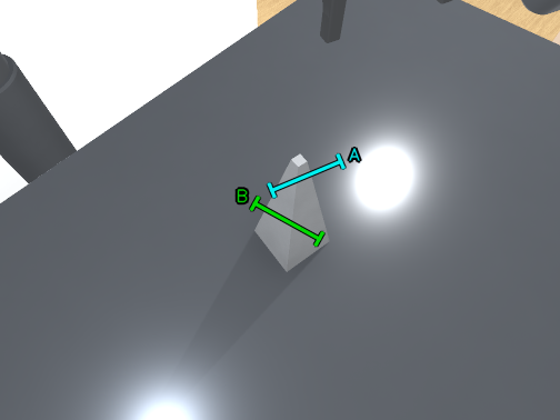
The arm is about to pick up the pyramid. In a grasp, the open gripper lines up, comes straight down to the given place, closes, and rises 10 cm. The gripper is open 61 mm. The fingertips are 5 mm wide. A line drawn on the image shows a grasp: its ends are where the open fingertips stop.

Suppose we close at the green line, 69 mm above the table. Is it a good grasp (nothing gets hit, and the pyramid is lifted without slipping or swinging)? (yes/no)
no
